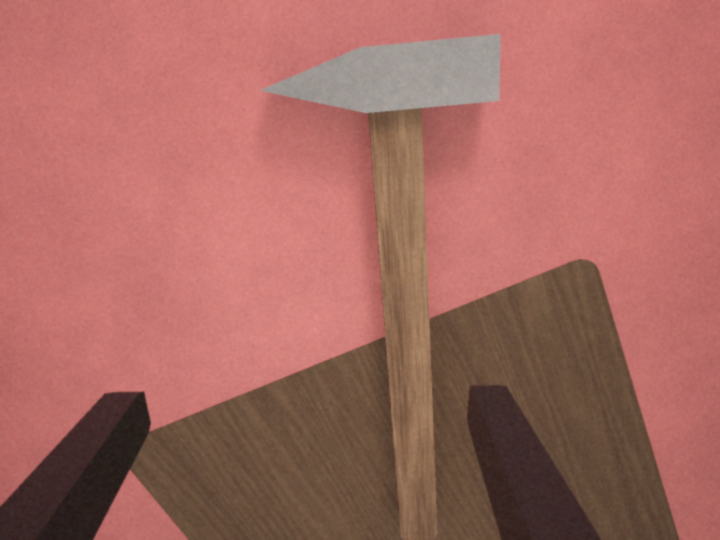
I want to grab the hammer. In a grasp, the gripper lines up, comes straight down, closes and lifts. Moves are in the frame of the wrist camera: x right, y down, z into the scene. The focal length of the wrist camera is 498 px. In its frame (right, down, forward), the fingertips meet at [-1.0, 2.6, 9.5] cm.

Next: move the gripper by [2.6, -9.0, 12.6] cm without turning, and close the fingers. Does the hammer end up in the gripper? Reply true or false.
true

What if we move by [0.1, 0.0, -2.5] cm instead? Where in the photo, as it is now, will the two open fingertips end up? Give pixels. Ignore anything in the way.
[76, 457] and [512, 449]

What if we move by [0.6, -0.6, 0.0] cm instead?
[178, 376] and [498, 370]

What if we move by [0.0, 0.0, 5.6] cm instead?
[226, 356] and [428, 352]

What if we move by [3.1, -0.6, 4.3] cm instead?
[326, 341] and [546, 337]
